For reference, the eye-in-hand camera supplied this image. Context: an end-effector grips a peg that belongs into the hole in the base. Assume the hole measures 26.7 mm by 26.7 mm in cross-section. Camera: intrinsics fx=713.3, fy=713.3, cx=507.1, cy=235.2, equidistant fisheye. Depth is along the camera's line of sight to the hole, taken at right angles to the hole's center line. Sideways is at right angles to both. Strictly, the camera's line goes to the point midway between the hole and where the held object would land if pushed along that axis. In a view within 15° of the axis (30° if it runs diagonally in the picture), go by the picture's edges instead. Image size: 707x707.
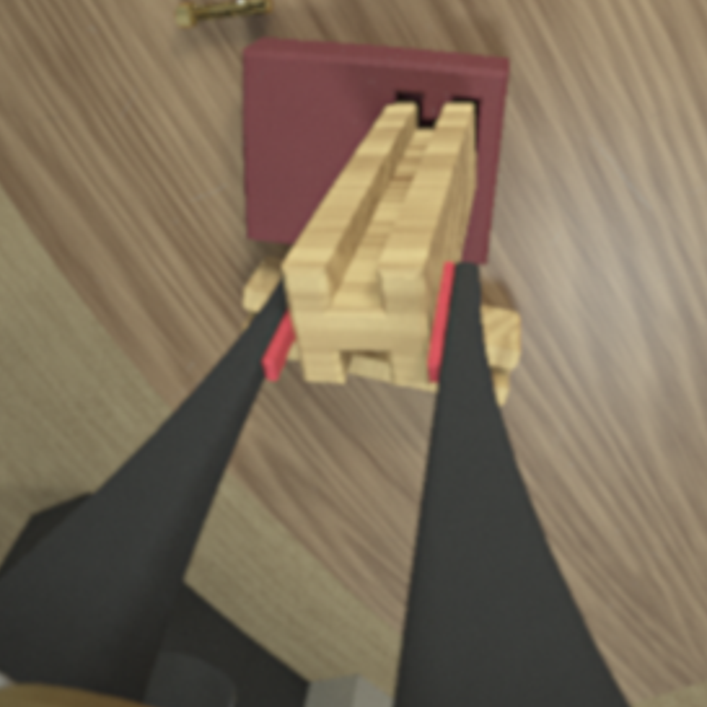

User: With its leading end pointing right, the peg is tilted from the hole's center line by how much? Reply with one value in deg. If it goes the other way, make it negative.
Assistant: 1

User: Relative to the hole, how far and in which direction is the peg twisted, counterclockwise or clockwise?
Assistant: It's twisted 7° counterclockwise.

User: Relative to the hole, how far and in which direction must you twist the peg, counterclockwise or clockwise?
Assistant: Twist it 7° clockwise.

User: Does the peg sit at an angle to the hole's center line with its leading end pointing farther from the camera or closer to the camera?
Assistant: closer

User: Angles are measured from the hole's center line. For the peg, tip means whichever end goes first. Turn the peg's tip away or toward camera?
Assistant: away

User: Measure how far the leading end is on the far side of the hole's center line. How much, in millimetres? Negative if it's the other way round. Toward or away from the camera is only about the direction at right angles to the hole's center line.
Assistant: 1.4

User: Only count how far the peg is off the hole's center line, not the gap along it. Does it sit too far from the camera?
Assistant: Yes.
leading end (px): (433, 143)
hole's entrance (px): (434, 136)
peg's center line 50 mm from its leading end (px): (405, 210)
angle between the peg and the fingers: 3°
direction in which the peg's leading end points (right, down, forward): [0.04, -0.45, 0.89]
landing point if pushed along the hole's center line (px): (434, 140)
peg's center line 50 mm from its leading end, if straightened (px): (411, 206)
